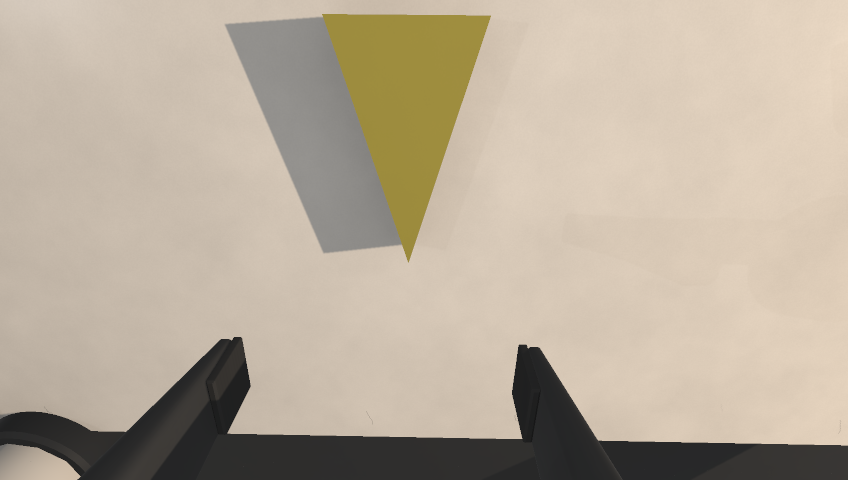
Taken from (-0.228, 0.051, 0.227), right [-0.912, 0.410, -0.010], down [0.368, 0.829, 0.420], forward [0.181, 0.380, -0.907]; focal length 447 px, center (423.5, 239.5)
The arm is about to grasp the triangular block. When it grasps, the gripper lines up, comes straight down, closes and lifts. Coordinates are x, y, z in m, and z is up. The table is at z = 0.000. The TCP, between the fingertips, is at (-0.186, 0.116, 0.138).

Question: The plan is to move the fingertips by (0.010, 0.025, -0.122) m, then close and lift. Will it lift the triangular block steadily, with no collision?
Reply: Yes.

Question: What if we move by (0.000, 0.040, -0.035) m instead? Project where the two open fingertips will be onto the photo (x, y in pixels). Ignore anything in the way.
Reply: (346, 377) and (534, 382)
